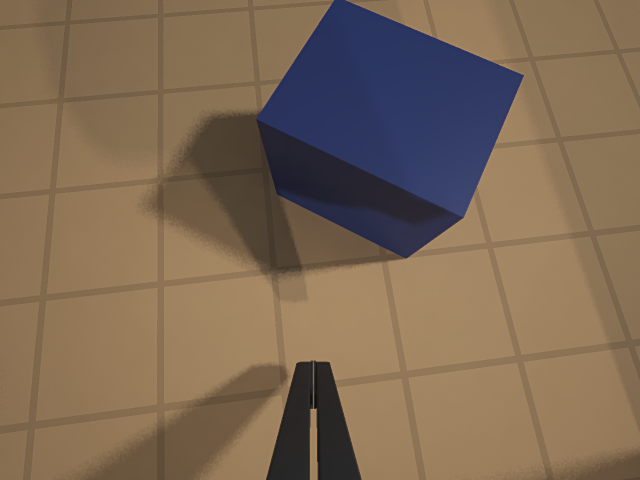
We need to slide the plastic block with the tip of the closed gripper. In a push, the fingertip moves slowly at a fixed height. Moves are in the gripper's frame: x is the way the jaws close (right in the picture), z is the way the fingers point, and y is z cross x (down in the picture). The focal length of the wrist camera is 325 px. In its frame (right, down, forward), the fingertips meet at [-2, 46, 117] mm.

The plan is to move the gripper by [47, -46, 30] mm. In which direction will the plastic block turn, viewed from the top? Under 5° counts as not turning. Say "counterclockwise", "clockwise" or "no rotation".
counterclockwise

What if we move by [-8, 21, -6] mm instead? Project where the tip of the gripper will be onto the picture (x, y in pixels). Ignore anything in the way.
[291, 427]

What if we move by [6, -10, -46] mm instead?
[339, 472]

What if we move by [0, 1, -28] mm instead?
[313, 438]
